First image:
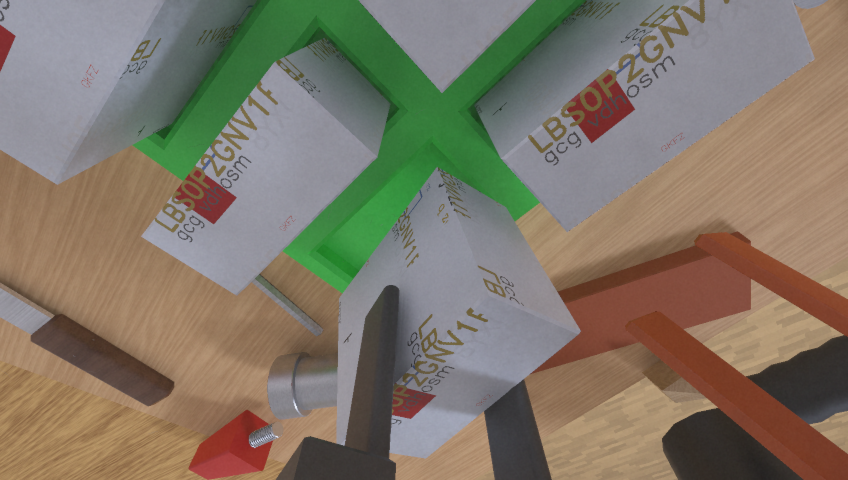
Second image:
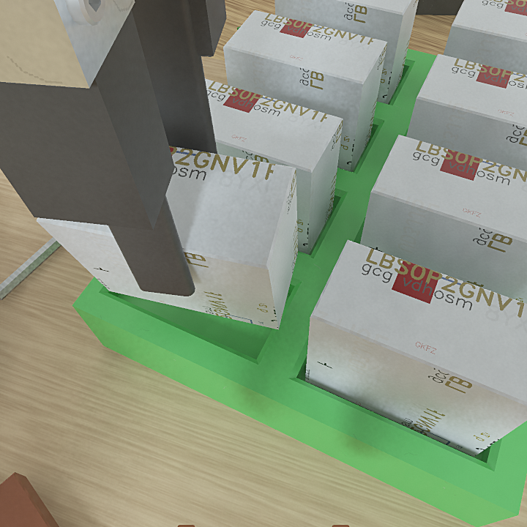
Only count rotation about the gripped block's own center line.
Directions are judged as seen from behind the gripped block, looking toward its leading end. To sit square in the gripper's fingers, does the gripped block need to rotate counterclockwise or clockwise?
Counterclockwise
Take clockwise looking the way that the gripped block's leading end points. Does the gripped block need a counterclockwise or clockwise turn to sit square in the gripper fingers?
Counterclockwise
